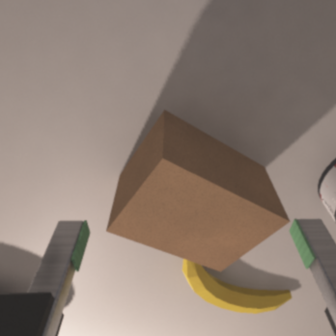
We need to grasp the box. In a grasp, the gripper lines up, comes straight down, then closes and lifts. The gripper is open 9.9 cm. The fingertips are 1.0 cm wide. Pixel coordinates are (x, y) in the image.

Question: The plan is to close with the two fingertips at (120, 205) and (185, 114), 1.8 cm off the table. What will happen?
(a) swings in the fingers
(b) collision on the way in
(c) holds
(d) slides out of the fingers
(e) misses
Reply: c
